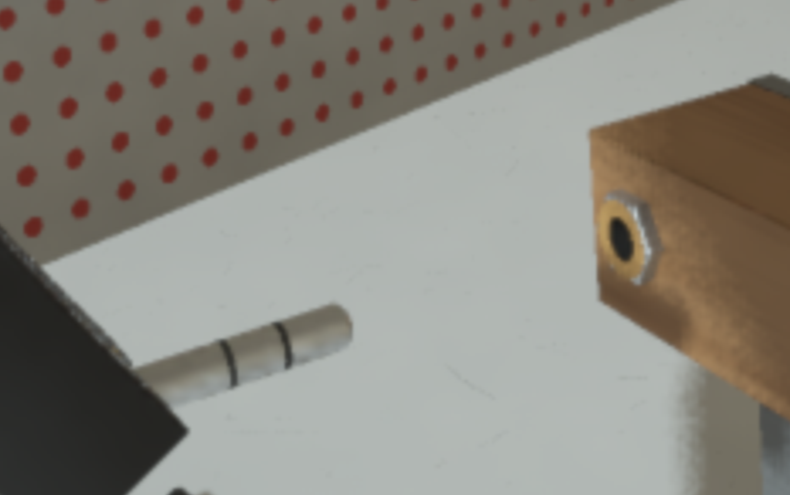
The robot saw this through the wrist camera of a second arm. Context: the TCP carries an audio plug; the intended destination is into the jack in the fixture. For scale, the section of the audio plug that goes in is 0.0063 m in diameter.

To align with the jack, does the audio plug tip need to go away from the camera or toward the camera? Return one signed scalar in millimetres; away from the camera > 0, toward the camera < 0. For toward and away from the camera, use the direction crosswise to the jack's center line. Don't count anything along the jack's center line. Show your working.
Tip at (346, 324), jack at (621, 239)
Gap along the axis ≈ 44.9 mm
Pushed straight in, it lands at (622, 231)
Its miss has a component of 3.2 px toward the camera
Scale that way ≈ 3.31 px/mm
Offset = 3.2 / 3.31 = 1.0 mm
Final answer: 1.0
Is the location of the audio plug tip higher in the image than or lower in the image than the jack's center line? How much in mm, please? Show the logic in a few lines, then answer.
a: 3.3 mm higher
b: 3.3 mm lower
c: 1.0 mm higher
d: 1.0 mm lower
Tip at (346, 324), jack at (621, 239)
Gap along the axis ≈ 44.9 mm
Pushed straight in, it lands at (622, 231)
Its miss has a component of 7.0 px up in the image
Scale that way ≈ 6.78 px/mm
Offset = 7.0 / 6.78 = 1.0 mm
Final answer: c
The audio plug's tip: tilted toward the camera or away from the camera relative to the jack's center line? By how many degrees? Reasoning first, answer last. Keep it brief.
Tip at (346, 324)
20 mm back along its center line: (201, 372)
If it were straight, that would be at (201, 372)
The difference has a component of 0.0 px away from the camera
At about 2.2 px/mm, that's 0.0 / 2.2 = 0.0 mm
Its rear end leans asin(0.0 / 20) = 0° that way
Final answer: 0 degrees
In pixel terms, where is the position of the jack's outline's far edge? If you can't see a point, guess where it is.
(610, 242)
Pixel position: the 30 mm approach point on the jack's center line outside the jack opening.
(444, 299)
